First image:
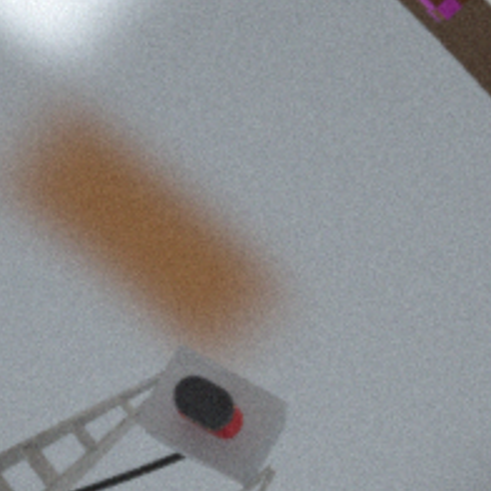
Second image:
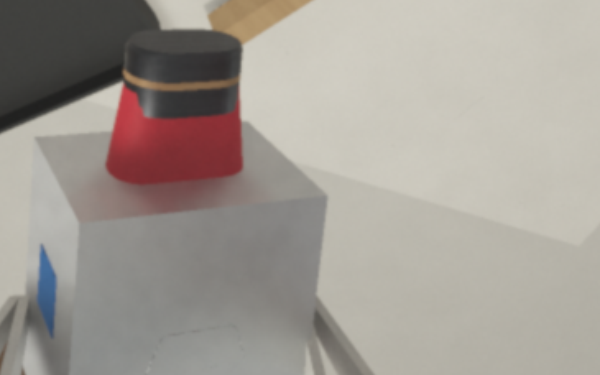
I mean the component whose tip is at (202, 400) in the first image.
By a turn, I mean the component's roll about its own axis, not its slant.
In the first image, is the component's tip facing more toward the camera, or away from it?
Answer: toward
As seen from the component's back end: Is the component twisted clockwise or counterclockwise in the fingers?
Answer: clockwise
